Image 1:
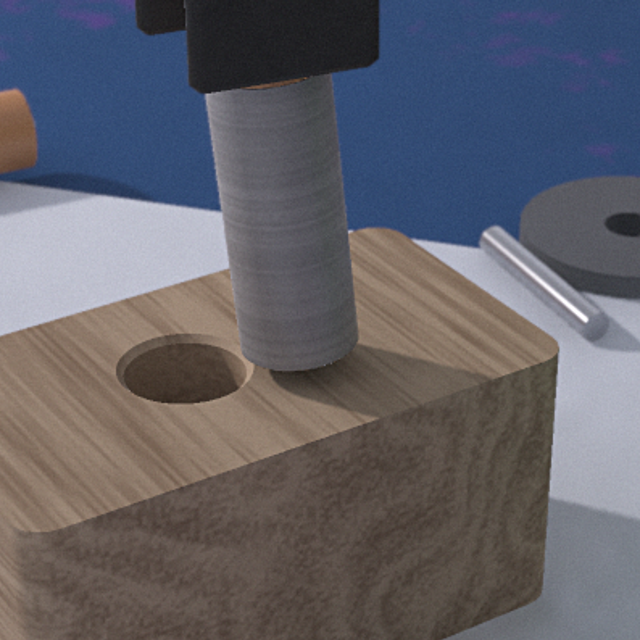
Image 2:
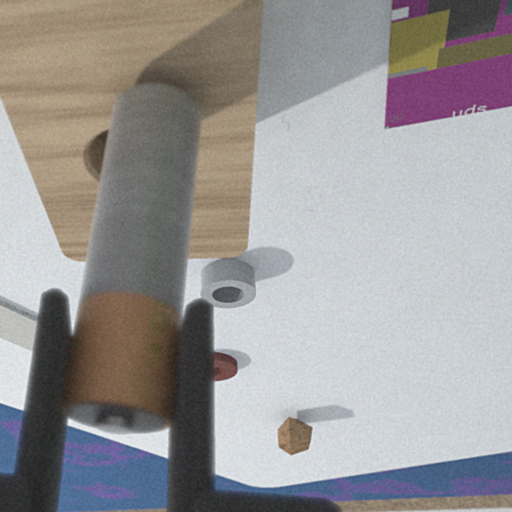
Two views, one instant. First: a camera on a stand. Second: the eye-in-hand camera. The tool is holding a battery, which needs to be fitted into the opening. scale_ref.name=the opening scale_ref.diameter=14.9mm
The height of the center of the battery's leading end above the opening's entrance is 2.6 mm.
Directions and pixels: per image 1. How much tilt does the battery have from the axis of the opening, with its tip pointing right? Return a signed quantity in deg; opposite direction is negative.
5.5

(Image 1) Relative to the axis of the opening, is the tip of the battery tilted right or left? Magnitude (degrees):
5.5° right

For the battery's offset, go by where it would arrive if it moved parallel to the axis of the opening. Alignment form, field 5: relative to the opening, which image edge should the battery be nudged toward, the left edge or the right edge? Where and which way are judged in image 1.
Left edge

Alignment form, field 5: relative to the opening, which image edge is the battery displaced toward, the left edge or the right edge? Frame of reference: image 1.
Right edge

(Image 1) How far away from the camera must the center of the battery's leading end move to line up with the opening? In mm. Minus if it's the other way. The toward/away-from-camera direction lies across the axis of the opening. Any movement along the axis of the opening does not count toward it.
-1

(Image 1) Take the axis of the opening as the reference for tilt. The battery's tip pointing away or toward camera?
toward

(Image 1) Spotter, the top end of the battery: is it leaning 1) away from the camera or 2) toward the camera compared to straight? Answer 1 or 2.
1
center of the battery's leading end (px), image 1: x=300, y=343
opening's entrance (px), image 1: x=185, y=367
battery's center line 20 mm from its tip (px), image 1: x=281, y=191
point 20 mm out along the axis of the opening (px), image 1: x=177, y=218
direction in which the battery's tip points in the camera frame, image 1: [0.10, 0.84, 0.54]
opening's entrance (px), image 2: x=128, y=160
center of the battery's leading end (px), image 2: x=156, y=115
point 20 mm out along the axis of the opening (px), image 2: x=121, y=250
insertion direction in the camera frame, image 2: [0.07, -0.88, 0.48]
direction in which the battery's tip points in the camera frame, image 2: [0.13, -0.90, 0.41]
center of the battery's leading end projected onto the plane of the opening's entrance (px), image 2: x=157, y=104
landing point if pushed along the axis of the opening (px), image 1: x=300, y=362
